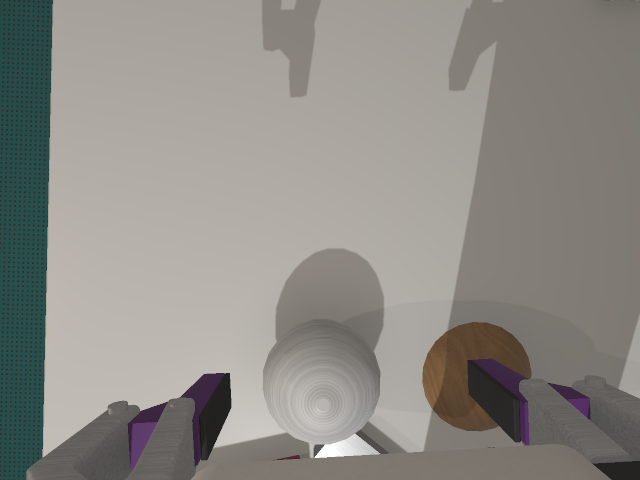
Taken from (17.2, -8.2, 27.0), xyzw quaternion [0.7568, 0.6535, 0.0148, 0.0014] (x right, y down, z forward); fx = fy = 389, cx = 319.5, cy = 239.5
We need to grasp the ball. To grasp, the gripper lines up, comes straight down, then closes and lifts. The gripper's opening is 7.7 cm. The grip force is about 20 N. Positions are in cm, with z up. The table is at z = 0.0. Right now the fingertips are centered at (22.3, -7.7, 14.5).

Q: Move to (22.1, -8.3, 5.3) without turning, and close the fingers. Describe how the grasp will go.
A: The fingers miss it, and close on air.

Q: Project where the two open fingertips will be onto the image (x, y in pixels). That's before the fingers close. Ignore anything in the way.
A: (252, 321) and (390, 314)
